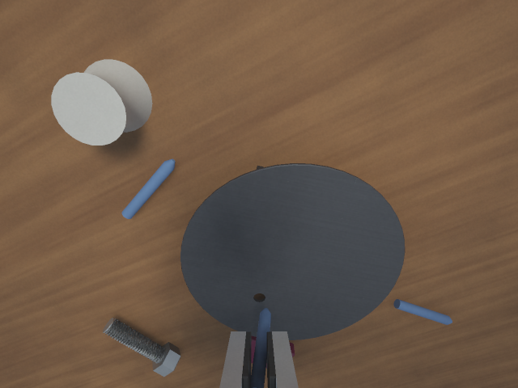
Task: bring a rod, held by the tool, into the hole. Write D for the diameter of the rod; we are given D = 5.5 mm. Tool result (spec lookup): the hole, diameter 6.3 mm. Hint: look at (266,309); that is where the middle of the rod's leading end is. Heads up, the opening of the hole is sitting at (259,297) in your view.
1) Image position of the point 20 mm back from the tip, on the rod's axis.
(261,345)
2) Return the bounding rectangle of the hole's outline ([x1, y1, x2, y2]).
[253, 293, 265, 302]
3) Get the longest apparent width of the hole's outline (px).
12
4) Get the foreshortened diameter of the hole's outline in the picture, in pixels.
9
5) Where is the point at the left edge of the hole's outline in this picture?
(253,297)
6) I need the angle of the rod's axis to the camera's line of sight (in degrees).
48
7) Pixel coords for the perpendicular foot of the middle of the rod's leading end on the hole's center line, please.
(259,316)
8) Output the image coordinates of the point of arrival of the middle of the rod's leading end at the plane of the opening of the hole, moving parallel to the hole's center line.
(265,290)
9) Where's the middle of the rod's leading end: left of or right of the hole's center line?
Right
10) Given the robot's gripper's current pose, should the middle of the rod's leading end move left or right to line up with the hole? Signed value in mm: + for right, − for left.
-3
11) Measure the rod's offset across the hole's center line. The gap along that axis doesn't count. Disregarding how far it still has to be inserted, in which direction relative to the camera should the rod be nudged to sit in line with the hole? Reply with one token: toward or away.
away
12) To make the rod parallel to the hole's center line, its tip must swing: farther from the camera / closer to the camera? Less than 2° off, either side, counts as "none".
none
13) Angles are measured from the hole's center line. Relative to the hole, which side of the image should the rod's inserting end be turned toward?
Left
